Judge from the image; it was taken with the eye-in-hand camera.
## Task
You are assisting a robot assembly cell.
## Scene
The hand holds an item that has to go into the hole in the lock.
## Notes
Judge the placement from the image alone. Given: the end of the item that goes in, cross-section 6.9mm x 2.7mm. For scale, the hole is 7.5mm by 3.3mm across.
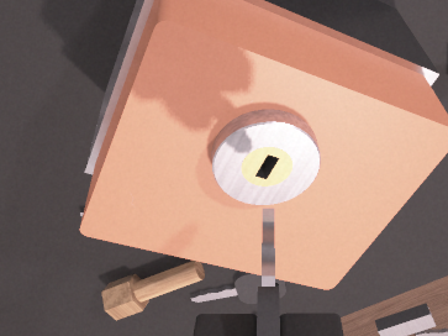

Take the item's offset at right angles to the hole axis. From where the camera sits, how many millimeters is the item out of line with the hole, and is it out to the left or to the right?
1.1 mm, to the left

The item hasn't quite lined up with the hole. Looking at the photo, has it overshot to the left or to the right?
It has overshot to the left.

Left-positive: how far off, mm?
1.1 mm

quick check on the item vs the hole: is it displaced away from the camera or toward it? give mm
toward the camera, 0.7 mm

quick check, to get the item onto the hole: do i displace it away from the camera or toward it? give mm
away from the camera, 0.7 mm

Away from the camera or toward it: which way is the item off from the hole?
toward

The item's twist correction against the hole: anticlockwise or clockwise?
The twist correction is clockwise.

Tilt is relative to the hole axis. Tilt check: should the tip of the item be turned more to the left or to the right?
left

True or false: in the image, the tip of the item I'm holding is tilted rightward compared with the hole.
True

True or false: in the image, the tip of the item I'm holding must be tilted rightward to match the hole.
False

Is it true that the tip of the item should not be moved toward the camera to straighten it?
Yes

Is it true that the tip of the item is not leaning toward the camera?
No
